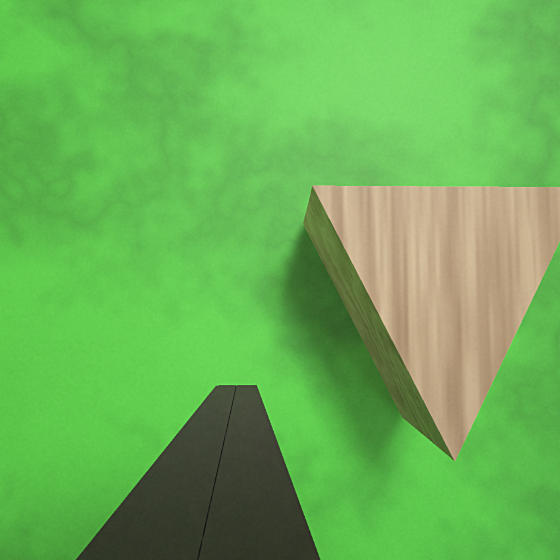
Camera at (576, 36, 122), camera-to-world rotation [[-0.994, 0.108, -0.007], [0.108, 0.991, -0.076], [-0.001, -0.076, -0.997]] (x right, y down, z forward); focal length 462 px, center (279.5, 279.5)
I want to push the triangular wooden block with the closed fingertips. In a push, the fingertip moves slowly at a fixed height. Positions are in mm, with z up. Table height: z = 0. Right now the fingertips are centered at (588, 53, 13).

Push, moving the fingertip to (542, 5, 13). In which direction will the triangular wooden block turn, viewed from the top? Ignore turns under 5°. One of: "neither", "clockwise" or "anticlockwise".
clockwise

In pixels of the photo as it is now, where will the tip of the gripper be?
(404, 172)

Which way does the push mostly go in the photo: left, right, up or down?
up

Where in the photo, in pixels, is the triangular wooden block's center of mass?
(421, 282)
